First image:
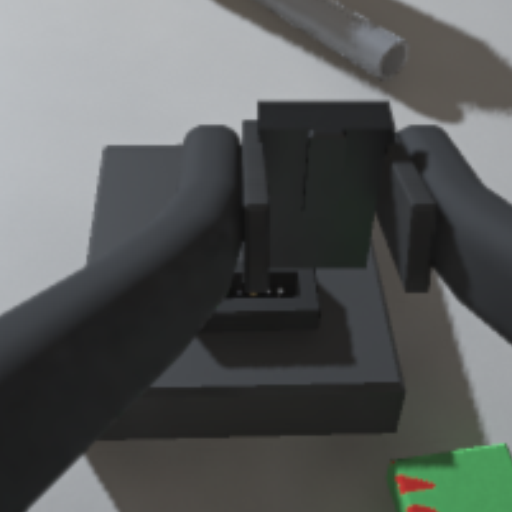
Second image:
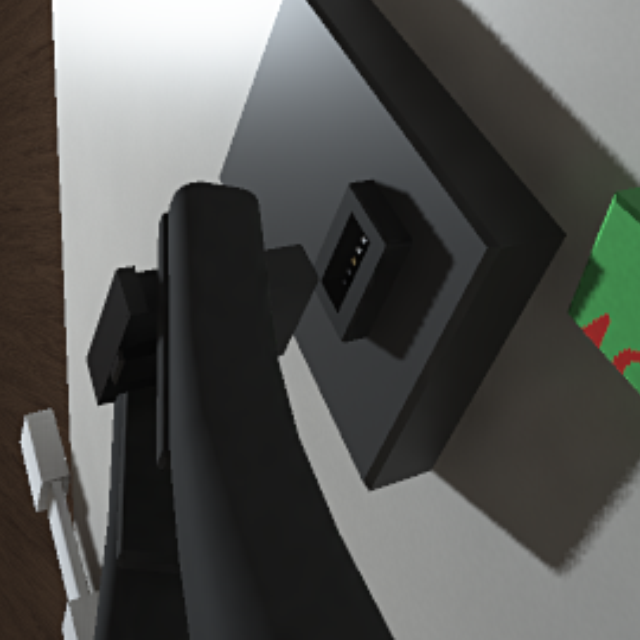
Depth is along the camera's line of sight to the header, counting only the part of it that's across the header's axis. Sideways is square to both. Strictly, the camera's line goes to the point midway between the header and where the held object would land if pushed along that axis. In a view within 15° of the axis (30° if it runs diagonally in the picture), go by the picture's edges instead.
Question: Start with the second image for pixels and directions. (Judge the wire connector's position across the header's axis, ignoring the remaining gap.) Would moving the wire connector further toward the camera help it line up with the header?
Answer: No

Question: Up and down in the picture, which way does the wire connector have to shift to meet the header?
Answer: Up

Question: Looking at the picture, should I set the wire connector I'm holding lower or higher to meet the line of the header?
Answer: higher
